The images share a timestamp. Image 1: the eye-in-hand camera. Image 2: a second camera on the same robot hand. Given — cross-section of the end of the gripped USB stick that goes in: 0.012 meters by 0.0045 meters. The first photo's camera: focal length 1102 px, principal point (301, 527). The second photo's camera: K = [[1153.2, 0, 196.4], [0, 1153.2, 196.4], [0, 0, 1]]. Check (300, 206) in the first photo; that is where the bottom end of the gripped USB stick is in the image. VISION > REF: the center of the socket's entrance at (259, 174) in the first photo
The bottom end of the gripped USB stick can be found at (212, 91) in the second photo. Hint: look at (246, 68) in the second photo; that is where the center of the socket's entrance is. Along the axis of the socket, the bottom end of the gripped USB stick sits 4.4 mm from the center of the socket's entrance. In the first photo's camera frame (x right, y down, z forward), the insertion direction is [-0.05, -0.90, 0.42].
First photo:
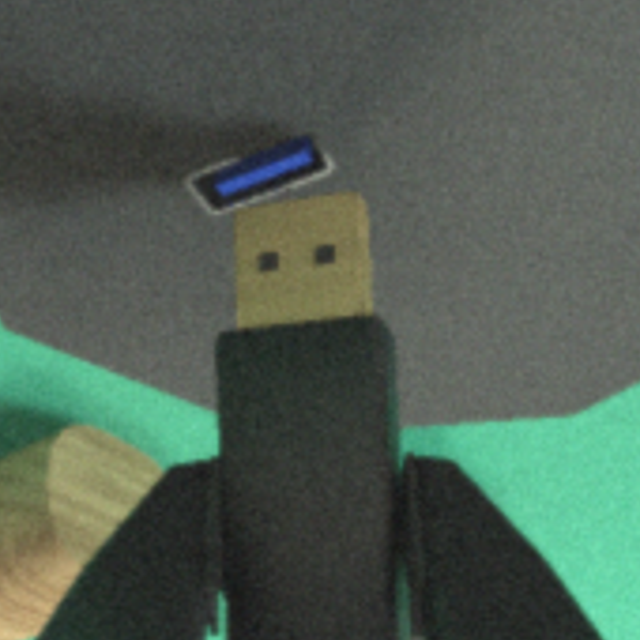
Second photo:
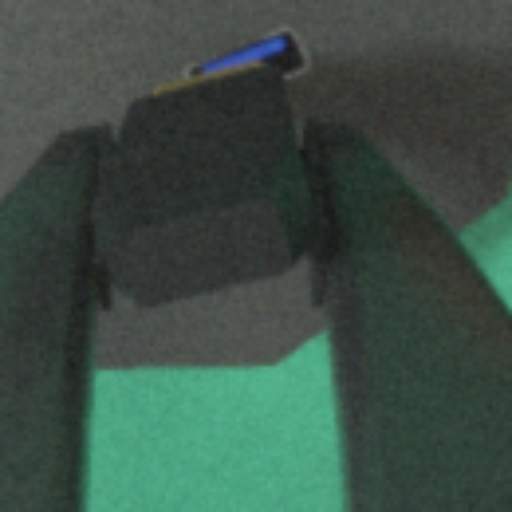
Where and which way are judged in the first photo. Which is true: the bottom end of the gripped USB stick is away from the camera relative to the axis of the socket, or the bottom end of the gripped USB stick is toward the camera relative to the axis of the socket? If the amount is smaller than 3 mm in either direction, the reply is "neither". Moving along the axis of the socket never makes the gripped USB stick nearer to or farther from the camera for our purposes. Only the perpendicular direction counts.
neither
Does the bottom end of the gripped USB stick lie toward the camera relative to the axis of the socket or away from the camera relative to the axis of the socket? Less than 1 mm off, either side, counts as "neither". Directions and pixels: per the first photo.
neither
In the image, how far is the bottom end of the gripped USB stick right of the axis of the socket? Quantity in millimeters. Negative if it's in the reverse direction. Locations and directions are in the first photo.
3.7
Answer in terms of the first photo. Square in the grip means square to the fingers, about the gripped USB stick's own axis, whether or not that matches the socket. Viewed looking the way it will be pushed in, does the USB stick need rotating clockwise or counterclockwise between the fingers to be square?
clockwise
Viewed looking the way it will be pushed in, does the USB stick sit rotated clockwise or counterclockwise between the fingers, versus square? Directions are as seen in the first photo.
counterclockwise
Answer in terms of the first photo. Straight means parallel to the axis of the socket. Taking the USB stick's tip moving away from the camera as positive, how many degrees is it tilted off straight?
-20°
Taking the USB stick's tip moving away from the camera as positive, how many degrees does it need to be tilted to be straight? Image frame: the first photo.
20°
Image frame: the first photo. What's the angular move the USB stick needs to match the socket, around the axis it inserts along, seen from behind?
9 degrees counterclockwise
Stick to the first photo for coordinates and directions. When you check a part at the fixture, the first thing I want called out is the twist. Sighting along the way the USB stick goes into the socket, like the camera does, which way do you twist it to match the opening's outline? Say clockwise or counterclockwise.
counterclockwise
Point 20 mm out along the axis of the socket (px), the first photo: (266, 349)
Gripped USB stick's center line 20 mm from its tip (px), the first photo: (309, 417)
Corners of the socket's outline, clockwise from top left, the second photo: (185, 70), (290, 29), (308, 66), (205, 105)
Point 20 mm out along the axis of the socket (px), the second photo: (247, 175)
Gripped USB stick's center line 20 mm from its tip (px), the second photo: (210, 139)
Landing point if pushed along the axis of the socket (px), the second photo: (213, 70)
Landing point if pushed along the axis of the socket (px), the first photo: (298, 170)
